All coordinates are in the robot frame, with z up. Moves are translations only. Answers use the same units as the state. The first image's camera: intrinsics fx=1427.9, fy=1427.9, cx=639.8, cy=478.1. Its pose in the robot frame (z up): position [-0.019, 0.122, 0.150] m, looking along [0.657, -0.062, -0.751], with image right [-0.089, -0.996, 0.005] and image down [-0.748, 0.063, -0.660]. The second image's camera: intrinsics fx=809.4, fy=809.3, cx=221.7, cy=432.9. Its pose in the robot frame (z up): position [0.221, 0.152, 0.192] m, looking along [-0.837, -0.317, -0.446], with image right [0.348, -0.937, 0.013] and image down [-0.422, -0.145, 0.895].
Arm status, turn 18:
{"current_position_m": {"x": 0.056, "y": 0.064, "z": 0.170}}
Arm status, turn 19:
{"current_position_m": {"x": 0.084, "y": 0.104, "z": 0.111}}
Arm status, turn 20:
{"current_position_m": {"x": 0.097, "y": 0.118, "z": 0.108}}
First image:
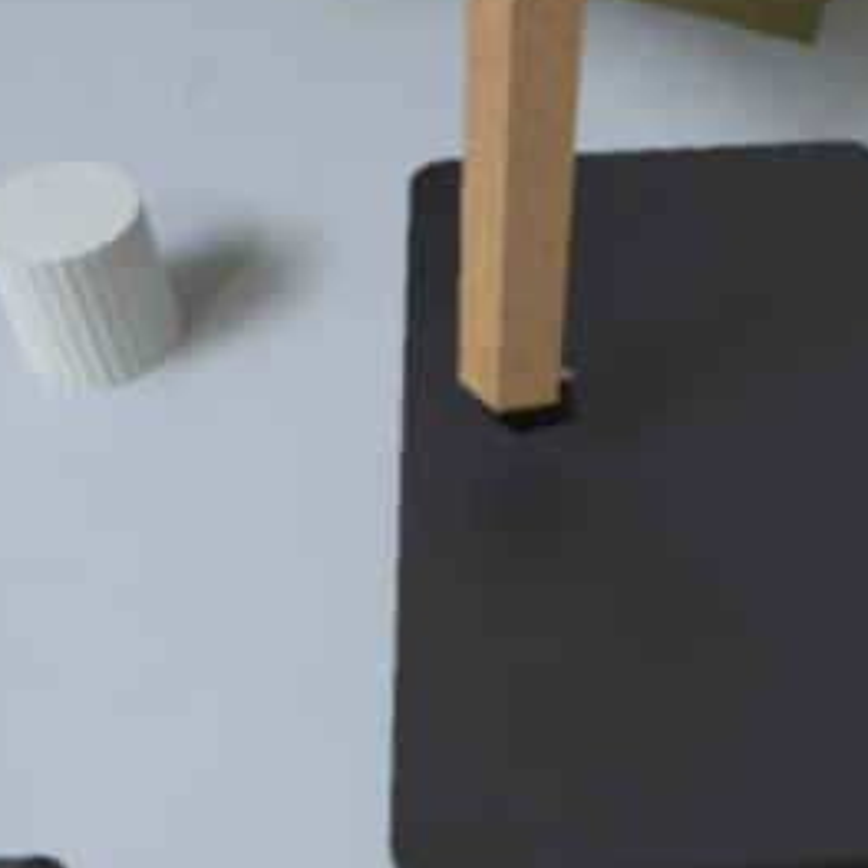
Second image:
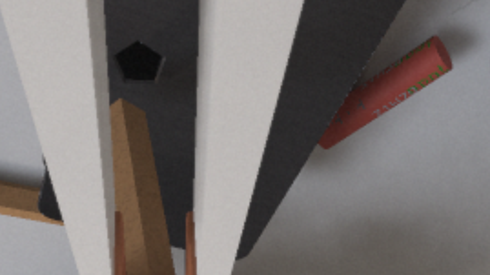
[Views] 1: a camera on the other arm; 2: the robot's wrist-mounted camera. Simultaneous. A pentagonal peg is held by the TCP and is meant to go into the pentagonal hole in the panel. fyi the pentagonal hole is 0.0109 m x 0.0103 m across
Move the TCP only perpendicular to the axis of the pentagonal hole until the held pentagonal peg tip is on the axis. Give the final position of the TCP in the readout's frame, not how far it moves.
{"x": 0.105, "y": 0.116, "z": 0.108}
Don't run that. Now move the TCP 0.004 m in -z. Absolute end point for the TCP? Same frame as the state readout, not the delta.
{"x": 0.097, "y": 0.118, "z": 0.104}
